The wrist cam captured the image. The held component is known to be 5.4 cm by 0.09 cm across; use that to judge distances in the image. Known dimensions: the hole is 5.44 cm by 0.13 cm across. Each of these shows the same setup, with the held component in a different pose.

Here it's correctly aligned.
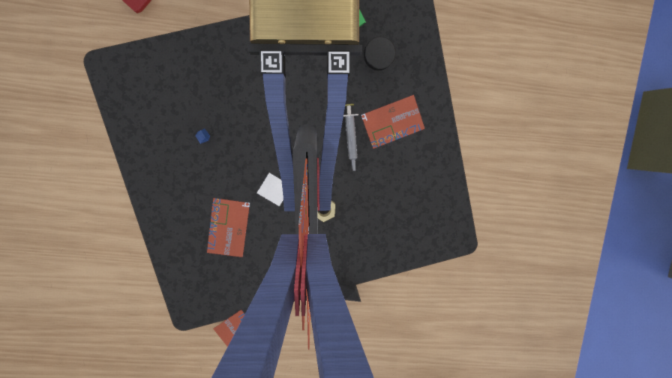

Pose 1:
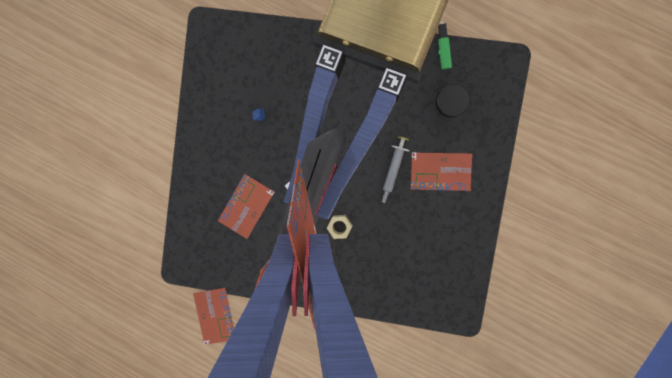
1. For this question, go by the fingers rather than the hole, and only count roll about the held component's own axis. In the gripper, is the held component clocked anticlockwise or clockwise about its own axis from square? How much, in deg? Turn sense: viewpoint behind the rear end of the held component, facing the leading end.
Anticlockwise, 10.8°

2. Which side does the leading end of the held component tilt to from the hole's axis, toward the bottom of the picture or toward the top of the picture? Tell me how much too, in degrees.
Up, 5.9°

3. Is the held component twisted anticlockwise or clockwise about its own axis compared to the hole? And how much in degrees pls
Anticlockwise, 29.2°

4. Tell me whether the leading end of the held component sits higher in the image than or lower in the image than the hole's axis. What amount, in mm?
Lower, 5.5 mm

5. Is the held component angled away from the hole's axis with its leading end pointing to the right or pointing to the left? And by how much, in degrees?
Left, 14.9°
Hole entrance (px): (307, 187)

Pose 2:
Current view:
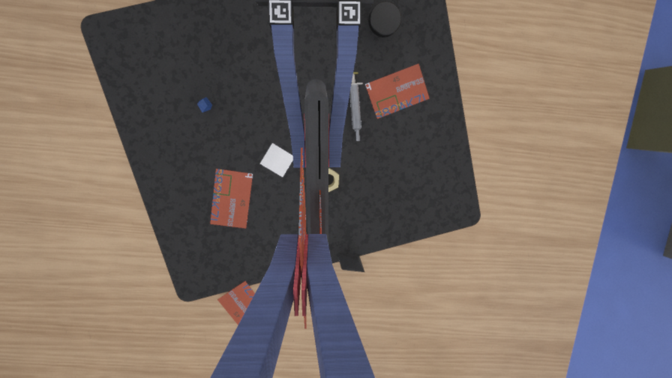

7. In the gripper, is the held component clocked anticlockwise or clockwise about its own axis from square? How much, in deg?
Anticlockwise, 0.8°

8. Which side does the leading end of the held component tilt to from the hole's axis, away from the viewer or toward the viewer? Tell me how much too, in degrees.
Toward, 5.8°

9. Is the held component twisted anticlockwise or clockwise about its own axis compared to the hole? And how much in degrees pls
Anticlockwise, 0.9°

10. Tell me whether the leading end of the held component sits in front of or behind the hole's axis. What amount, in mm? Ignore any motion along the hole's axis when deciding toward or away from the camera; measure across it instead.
Behind, 22.6 mm

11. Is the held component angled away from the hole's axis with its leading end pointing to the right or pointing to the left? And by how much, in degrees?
Left, 1.4°
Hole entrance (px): (319, 141)

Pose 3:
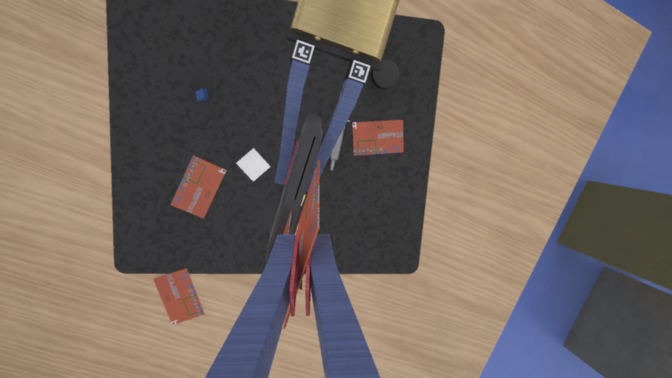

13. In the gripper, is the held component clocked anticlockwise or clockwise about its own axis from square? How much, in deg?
Clockwise, 17.2°

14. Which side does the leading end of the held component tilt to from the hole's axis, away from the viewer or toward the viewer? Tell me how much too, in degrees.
Toward, 0.2°

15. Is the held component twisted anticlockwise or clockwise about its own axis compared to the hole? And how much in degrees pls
Anticlockwise, 0.8°

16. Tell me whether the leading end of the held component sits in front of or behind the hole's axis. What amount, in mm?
Behind, 0.7 mm

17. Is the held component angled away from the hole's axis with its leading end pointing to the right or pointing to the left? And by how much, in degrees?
Right, 0.1°
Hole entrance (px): (304, 169)

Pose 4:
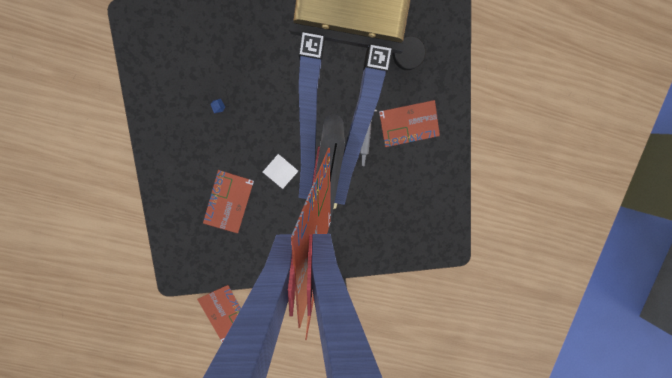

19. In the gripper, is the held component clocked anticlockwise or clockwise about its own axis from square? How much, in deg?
Anticlockwise, 0.8°

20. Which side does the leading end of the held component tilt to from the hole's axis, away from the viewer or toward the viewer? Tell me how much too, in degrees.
Toward, 6.8°

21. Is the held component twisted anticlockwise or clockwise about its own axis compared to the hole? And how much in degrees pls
Anticlockwise, 9.0°

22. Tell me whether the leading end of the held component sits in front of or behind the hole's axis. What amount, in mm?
In front, 2.7 mm

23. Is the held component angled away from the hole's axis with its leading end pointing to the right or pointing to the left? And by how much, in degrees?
Right, 8.5°
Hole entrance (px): (329, 181)

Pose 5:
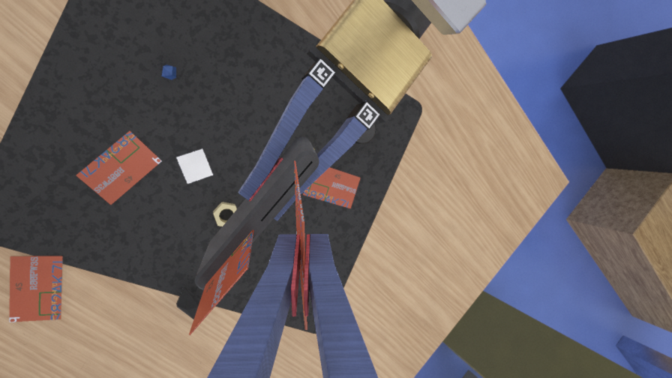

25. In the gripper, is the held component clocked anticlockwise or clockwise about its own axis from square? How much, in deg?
Clockwise, 0.1°

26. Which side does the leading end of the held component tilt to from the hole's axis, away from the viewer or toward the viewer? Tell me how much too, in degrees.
Toward, 3.4°

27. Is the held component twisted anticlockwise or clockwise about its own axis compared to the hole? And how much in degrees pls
Anticlockwise, 41.5°

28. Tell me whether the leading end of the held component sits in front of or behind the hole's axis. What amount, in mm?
Behind, 2.2 mm

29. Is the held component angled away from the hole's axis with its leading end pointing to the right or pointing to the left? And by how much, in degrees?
Right, 0.9°
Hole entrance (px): (286, 191)

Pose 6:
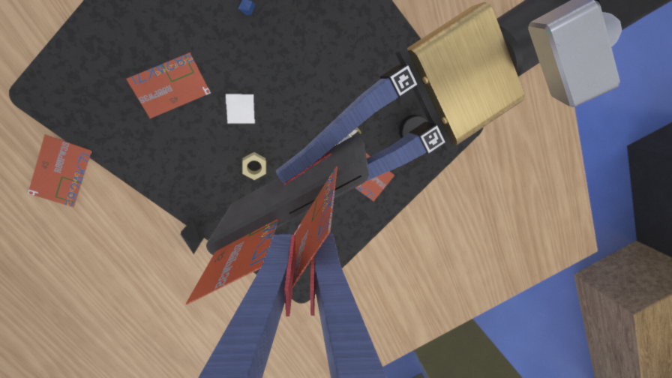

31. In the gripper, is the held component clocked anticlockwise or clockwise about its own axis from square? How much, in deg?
Clockwise, 30.4°

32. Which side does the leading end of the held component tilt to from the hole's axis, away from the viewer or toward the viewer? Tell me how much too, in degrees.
Away, 3.5°

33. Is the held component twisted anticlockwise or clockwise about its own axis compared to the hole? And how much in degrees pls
Anticlockwise, 28.8°

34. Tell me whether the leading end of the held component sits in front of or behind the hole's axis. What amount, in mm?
Behind, 4.0 mm

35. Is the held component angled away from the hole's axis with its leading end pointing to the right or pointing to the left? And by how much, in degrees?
Right, 1.3°
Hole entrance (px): (324, 195)
